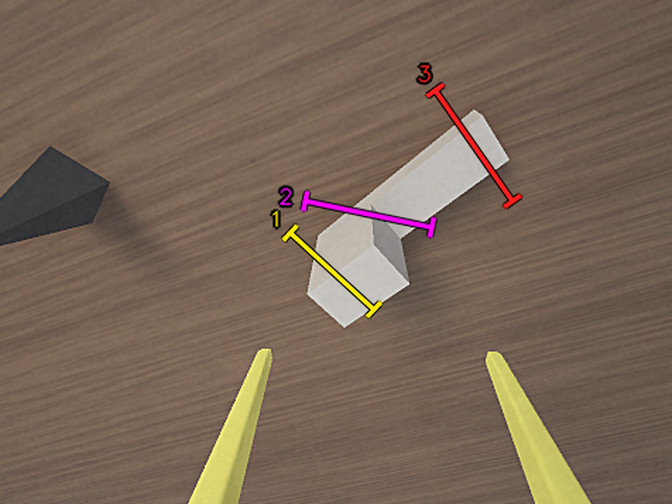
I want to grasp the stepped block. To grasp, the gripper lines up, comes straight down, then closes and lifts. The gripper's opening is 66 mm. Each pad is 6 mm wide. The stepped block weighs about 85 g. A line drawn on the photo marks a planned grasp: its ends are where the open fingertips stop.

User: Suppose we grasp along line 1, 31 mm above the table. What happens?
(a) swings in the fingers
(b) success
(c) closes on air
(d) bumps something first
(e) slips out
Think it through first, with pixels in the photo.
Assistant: Open fingertips: (290, 232) and (374, 309)
Way in: clear.
The fingers overlap it by 32 mm from their tips.
Width at the pads: 26 mm
Once gripped, the pads press on it head-on.
Weight: about 85 g
Center of mass: (381, 232), 33 mm horizontally from the middle of where it's gripped
The pads can hold that.
Answer: b
